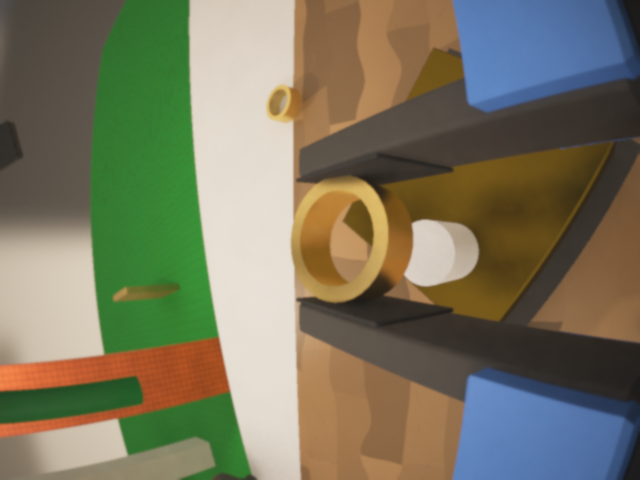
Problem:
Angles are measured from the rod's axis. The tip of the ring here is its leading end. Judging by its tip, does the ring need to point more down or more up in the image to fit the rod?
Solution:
up
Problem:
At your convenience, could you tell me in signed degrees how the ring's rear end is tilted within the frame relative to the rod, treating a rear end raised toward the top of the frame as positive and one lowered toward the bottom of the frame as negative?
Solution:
+5°
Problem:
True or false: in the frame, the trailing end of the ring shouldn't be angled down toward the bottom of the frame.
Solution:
False
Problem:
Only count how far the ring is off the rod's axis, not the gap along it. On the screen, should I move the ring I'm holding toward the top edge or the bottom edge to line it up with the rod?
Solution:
bottom
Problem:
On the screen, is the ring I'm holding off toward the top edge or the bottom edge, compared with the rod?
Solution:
top
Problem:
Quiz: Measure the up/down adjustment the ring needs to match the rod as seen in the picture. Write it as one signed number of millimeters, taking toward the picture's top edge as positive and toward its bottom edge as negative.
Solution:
-3 mm
